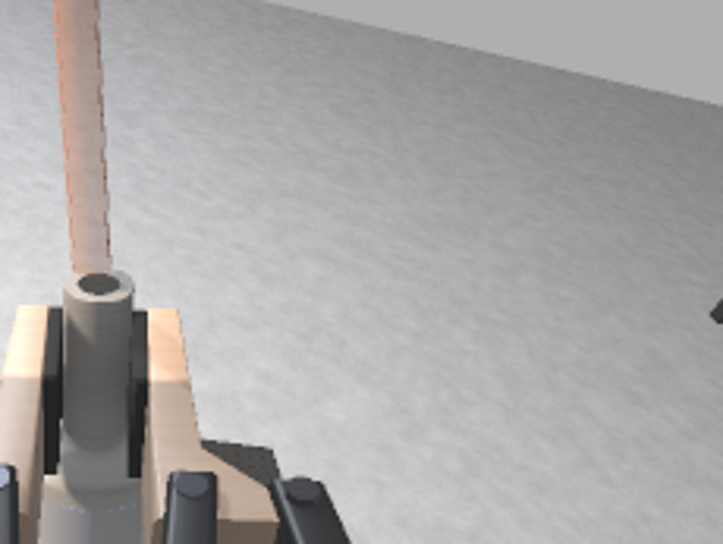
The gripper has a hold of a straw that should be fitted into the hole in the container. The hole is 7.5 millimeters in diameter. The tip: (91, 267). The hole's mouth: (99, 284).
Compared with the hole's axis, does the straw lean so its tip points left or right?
Right

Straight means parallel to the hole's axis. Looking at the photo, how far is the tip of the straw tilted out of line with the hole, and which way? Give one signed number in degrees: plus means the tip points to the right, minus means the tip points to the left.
4.7°

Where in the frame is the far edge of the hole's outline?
(99, 273)

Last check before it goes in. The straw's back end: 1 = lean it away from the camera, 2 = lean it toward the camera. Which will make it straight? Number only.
2

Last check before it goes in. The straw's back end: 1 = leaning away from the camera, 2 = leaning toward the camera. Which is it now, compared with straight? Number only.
1

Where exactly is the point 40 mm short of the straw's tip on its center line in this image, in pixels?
(76, 22)

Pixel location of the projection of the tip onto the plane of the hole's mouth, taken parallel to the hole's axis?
(91, 280)

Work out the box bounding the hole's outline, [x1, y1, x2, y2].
[77, 273, 120, 295]

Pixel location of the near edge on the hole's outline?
(98, 295)
